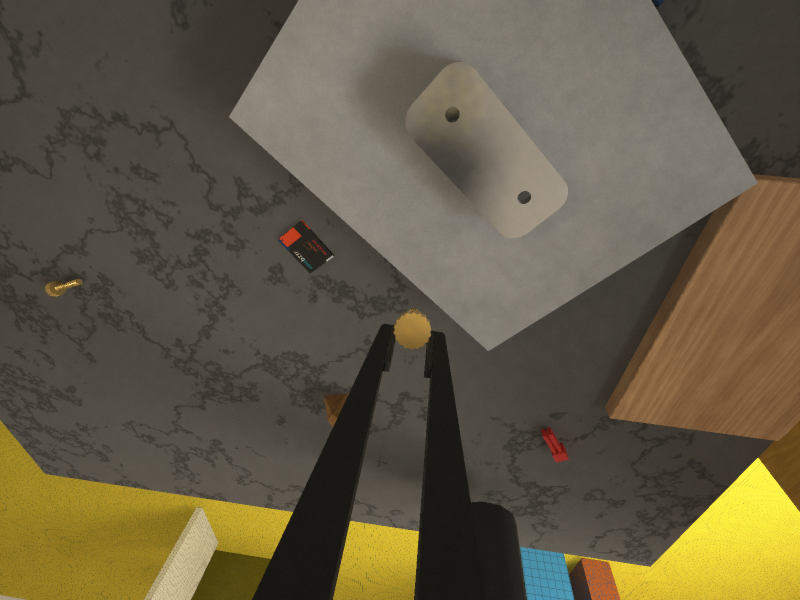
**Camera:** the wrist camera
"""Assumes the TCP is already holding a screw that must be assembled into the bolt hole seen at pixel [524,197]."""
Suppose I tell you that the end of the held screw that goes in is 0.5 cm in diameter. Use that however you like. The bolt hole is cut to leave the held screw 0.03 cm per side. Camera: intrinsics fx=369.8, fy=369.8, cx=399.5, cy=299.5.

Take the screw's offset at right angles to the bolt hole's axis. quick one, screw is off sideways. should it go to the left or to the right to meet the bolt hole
to the right
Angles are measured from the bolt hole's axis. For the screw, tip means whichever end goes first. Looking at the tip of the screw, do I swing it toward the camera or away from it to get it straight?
Toward
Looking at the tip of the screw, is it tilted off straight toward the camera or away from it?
Away
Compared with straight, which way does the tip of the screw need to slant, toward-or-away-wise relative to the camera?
Toward the camera
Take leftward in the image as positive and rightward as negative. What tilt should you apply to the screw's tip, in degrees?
-8°
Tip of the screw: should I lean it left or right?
Right.
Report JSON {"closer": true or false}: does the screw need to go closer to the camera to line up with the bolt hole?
{"closer": true}
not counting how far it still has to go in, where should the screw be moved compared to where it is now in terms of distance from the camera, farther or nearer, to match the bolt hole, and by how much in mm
nearer, 27 mm
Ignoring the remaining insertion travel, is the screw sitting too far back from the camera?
Yes.
